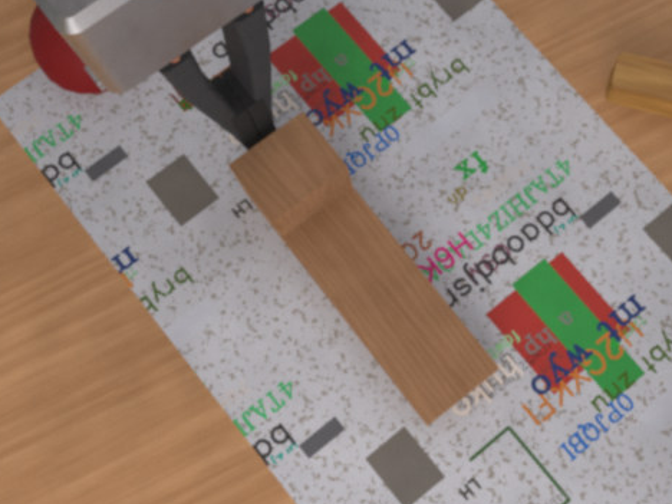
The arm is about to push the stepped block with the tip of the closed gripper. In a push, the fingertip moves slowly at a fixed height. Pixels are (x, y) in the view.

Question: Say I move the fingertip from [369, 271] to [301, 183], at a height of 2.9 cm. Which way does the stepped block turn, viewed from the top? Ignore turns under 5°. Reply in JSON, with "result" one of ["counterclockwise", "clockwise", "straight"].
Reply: {"result": "straight"}
